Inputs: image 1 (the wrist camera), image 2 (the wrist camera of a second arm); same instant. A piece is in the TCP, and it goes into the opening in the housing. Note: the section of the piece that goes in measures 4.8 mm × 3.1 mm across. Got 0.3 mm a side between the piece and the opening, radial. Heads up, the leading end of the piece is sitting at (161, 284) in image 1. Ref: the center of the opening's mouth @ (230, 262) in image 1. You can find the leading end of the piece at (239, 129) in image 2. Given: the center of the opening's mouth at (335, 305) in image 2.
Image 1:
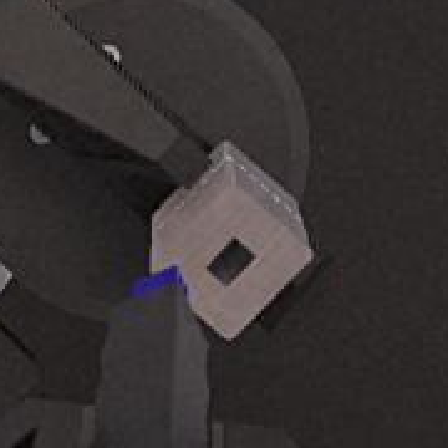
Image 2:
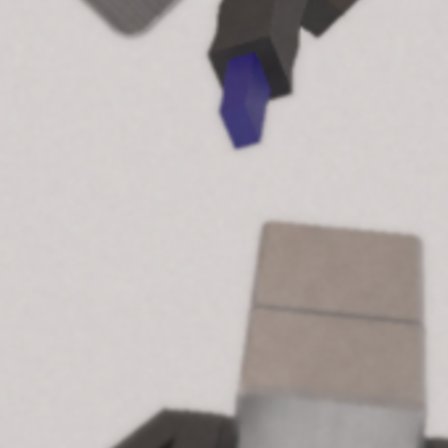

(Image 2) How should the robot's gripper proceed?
Swing the piece's back end 2° away from the camera, pivoting on its leading end. Roll it 24° counterclockwise, as seen from its back end. Move the piece 11 mm right. Then slide it straight in.
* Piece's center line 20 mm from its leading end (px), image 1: (156, 357)
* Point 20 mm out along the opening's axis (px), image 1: (237, 316)
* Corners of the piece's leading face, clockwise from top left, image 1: (134, 280), (176, 263), (188, 288), (146, 305)
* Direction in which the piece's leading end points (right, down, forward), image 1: [0.11, -0.20, 0.97]
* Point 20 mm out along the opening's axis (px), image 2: (342, 192)
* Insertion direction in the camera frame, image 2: [-0.12, 0.40, -0.91]
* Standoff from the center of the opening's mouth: 30 mm
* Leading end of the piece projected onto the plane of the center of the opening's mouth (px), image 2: (209, 285)
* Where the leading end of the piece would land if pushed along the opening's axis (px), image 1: (162, 209)
